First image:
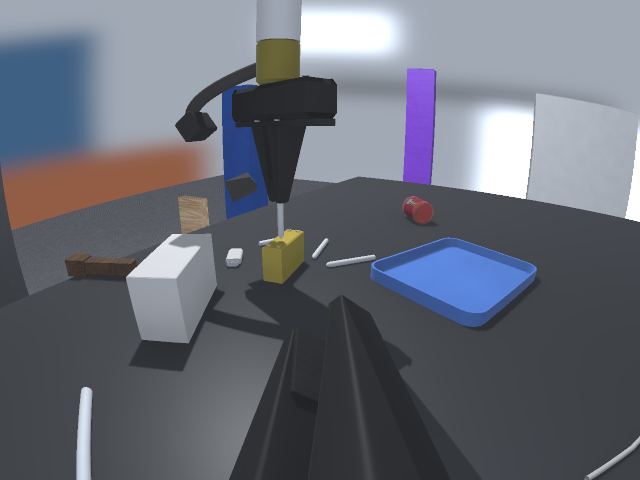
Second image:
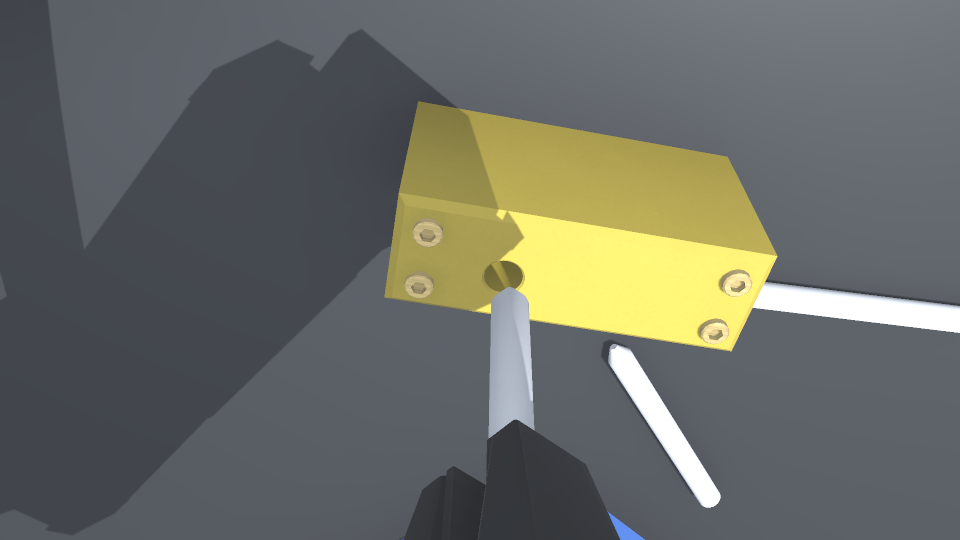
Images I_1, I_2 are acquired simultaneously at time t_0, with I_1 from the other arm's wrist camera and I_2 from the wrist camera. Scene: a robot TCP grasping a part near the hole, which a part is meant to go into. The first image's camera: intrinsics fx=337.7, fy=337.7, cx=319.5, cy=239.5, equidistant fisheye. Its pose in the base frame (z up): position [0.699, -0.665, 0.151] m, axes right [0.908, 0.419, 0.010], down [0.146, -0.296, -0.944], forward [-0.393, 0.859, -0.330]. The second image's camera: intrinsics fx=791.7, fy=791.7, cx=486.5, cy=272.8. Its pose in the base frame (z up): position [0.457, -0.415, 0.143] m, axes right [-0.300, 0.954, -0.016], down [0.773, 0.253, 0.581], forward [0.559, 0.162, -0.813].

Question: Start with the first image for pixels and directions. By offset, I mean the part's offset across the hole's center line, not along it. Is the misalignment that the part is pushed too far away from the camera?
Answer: Yes

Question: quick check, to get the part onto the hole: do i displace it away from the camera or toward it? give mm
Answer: toward the camera, 1.0 mm

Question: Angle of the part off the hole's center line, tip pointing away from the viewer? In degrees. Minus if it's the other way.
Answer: 0

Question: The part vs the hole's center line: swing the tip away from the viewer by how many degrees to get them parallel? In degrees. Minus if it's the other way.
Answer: 0
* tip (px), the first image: (281, 238)
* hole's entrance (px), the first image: (280, 242)
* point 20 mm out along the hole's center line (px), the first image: (280, 223)
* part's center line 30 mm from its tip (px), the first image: (280, 209)
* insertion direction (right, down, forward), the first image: [-0.01, 0.94, 0.33]
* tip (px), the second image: (509, 291)
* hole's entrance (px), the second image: (503, 277)
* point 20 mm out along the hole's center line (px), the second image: (503, 358)
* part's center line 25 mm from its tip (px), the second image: (511, 401)
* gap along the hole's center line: 3.6 mm
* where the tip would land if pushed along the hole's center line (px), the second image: (509, 278)
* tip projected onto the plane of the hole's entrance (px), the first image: (281, 241)
